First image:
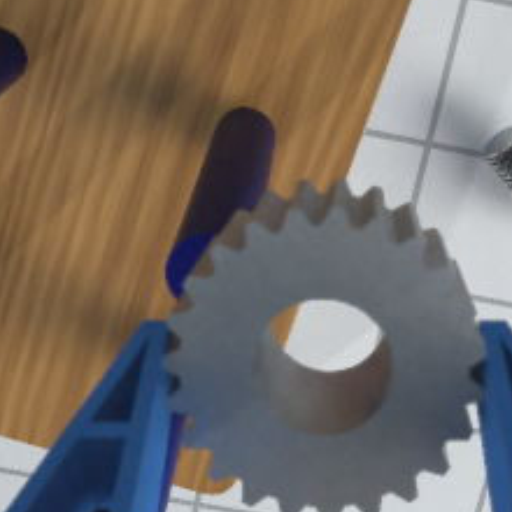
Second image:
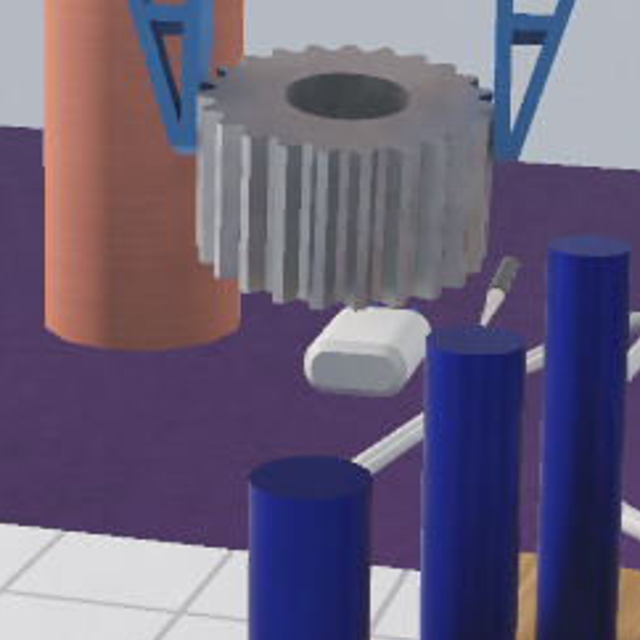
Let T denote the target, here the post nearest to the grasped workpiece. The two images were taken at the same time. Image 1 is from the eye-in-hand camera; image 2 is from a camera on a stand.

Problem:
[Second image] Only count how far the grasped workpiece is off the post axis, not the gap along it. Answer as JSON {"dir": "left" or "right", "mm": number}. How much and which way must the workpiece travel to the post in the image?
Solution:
{"dir": "right", "mm": 18.6}

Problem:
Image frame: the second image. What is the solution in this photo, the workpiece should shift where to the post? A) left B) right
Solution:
B

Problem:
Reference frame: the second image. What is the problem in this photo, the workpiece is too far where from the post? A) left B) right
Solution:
A

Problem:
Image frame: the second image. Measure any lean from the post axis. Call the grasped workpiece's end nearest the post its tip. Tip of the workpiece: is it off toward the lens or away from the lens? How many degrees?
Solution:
Away from the lens, 11°

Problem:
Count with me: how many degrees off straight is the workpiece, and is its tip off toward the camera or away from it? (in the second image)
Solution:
11 degrees, away from the camera.

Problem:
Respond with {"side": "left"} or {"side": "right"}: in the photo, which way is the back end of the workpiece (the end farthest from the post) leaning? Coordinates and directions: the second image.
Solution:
{"side": "right"}

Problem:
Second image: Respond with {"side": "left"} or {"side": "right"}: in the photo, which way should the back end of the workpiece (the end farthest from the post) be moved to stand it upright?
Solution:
{"side": "left"}

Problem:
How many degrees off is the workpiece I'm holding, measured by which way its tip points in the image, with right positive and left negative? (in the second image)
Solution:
-2°
